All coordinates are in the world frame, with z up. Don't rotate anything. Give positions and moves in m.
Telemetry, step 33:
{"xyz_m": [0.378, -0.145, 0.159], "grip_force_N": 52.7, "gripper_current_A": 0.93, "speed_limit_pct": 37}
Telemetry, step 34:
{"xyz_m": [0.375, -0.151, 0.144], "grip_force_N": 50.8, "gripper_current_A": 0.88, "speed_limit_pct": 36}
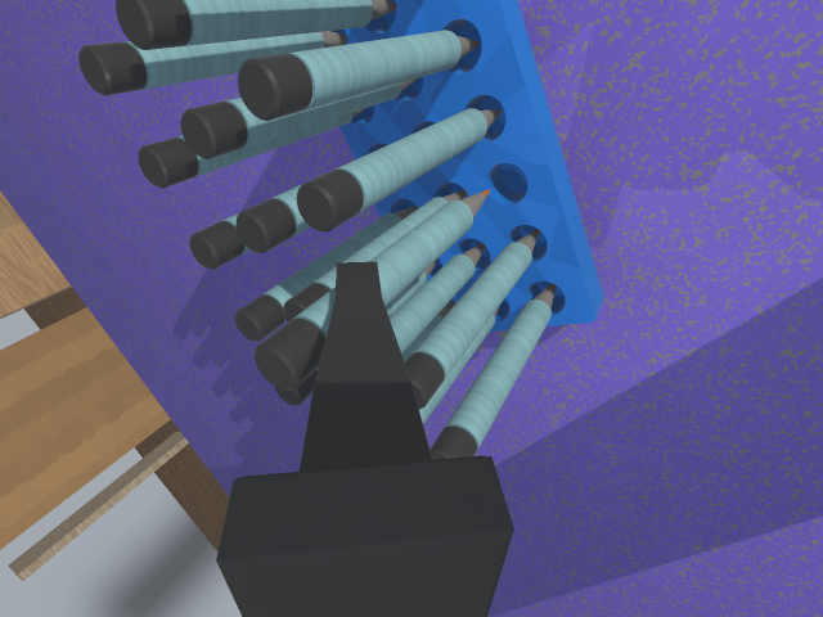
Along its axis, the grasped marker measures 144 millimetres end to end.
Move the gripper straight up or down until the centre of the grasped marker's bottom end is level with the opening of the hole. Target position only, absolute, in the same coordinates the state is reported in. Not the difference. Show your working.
Now at [0.375, -0.151, 0.144]
Move by [0.000, 0.000, -0.014]
x: 0.375 + 0.000 = 0.375
y: -0.151 + 0.000 = -0.151
z: 0.144 - 0.014 = 0.130
Answer: [0.375, -0.151, 0.130]
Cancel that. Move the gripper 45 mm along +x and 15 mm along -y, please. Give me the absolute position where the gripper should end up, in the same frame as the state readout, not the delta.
[0.420, -0.166, 0.144]
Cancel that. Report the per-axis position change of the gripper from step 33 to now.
[-0.003, -0.006, -0.015]
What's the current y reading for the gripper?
-0.151 m
